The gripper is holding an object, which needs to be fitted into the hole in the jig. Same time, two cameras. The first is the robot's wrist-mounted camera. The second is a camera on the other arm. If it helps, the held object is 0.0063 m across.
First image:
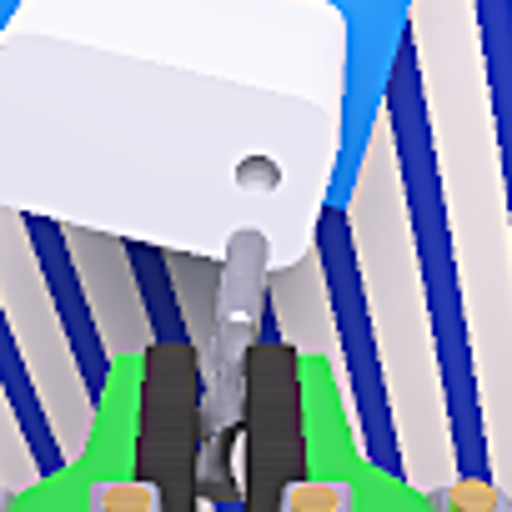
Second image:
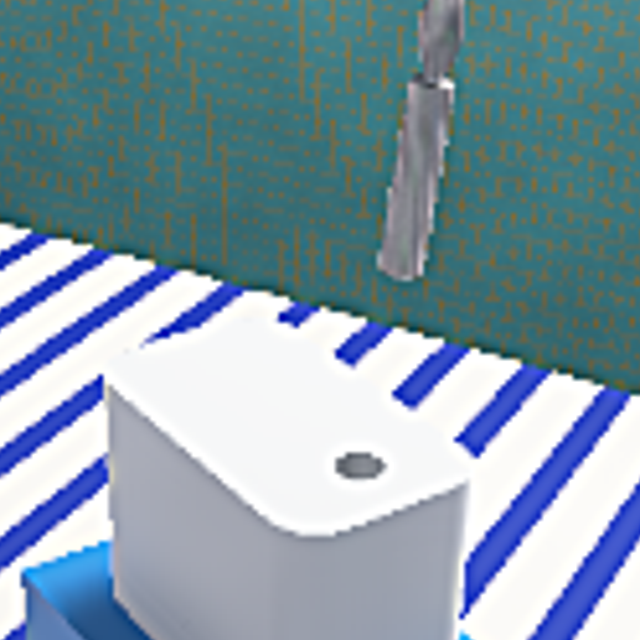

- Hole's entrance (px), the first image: (257,175)
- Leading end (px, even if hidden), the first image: (248,244)
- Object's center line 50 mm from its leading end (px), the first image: (223,426)
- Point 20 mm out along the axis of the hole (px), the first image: (245,238)
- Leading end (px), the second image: (399,272)
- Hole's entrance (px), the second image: (359,466)
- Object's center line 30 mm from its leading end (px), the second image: (435,66)
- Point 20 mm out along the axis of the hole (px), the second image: (364,346)
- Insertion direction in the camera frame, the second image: [0.03, 0.86, 0.51]
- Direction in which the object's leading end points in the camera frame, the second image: [-0.11, 0.89, 0.45]
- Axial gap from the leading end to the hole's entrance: 30 mm
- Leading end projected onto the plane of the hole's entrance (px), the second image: (389,455)
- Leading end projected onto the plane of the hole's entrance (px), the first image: (265,147)
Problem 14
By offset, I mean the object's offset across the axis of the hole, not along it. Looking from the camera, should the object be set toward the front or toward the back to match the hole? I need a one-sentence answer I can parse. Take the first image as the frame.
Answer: It should be set toward the back.
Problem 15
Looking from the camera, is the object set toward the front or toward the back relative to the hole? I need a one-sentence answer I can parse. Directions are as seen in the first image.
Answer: It is set toward the front.
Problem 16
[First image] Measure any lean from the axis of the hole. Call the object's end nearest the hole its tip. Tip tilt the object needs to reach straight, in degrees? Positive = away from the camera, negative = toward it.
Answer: -9°
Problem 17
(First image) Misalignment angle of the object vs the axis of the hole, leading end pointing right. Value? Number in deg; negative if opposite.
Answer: -1
